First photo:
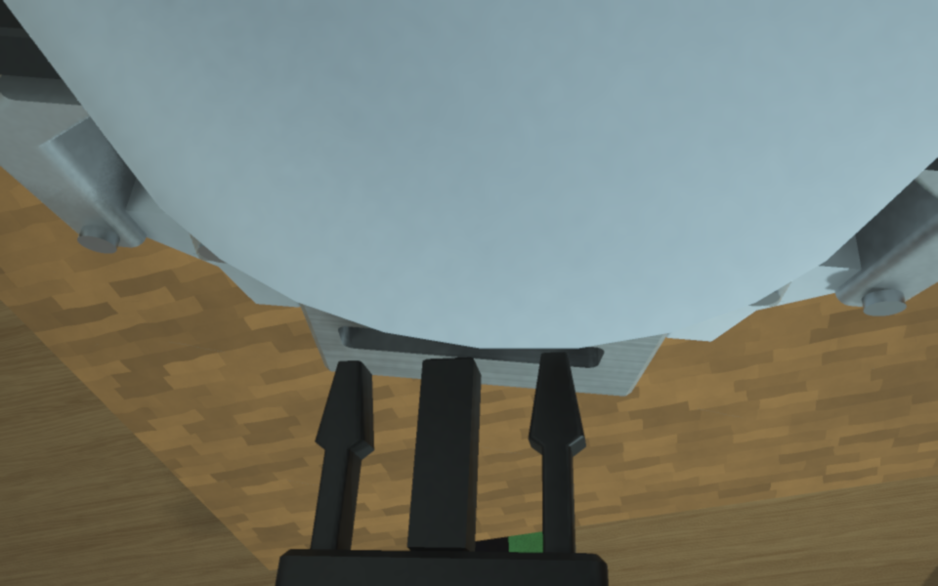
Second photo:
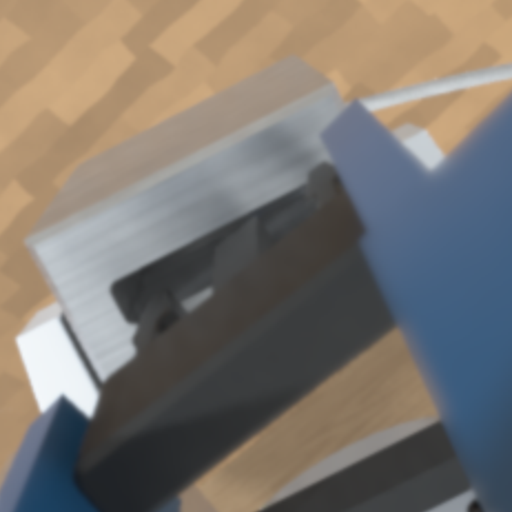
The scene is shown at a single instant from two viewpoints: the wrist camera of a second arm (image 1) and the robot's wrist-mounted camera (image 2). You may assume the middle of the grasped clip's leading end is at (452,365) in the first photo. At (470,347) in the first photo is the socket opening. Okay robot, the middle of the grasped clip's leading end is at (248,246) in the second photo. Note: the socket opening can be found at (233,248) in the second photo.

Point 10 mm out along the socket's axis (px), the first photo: (464,411)
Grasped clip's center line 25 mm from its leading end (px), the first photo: (442,542)
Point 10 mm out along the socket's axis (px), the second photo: (235,266)
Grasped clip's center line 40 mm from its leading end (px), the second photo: (252,350)
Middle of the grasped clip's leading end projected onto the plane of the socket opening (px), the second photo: (247,241)
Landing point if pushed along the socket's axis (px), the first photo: (454,346)
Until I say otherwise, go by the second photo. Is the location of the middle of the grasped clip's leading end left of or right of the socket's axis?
Right
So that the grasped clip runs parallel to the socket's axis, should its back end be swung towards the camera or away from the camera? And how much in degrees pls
Towards, 1°
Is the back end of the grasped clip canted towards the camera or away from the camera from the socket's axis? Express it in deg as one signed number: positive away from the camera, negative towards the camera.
1
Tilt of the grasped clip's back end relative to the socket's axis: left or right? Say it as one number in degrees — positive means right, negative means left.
-2
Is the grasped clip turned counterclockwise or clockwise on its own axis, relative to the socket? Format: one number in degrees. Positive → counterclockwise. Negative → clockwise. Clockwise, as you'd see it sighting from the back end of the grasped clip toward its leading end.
12
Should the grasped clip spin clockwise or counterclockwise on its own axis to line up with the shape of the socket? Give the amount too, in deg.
Clockwise, 12°
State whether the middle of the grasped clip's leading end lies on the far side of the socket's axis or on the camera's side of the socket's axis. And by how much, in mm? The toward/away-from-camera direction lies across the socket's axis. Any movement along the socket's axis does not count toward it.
Camera's side, 0.7 mm
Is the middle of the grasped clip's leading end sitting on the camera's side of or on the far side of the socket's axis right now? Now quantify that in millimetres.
Camera's side, 0.7 mm
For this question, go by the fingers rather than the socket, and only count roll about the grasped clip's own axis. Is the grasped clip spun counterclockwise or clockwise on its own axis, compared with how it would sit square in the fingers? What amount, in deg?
Clockwise, 6°
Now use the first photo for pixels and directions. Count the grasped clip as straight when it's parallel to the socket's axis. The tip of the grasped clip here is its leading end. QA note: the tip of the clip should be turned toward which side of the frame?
Right
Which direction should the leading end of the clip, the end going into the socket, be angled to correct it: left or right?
right
